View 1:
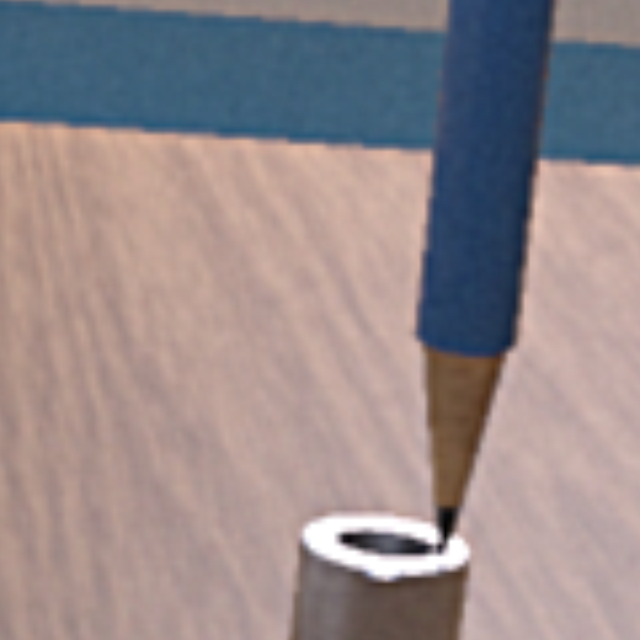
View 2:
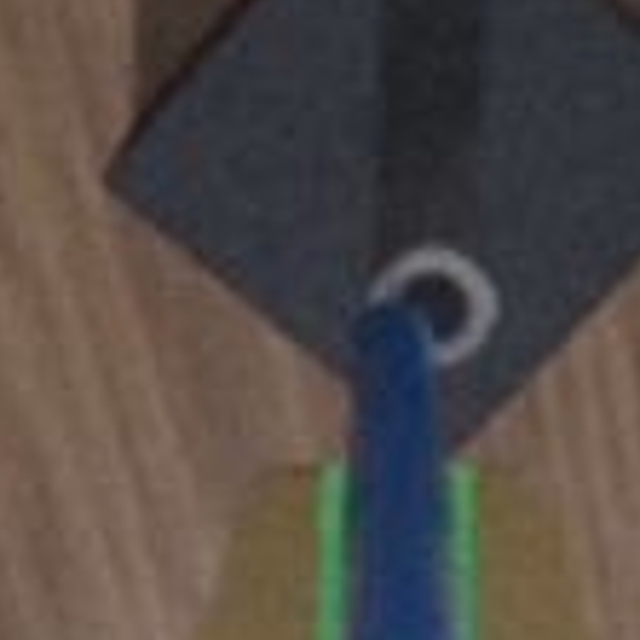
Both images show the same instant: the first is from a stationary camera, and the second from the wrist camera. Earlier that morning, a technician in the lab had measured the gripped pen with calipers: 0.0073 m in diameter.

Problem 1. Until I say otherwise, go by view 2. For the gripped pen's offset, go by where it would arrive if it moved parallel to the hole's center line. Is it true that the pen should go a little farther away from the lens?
Yes
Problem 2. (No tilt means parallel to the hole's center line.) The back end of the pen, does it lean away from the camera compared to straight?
No
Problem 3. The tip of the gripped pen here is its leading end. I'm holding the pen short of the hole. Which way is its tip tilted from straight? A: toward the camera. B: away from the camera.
B
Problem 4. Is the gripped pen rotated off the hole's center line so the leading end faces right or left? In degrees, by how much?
1 degree left
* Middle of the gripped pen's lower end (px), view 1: (442, 555)
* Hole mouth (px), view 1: (386, 543)
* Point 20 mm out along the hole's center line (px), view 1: (418, 276)
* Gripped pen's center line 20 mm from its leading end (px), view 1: (470, 295)
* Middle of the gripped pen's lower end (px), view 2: (390, 292)
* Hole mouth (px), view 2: (431, 308)
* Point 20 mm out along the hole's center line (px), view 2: (434, 387)
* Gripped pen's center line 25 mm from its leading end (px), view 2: (392, 363)
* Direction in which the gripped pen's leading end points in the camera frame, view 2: [-0.01, -0.31, 0.95]
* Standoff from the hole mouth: 0 mm
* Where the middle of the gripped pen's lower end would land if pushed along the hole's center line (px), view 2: (390, 292)
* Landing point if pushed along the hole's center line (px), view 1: (442, 557)
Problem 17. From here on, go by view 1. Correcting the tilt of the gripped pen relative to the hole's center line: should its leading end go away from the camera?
No
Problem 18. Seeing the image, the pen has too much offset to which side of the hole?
The right
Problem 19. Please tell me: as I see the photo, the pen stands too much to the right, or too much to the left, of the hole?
Too much to the right
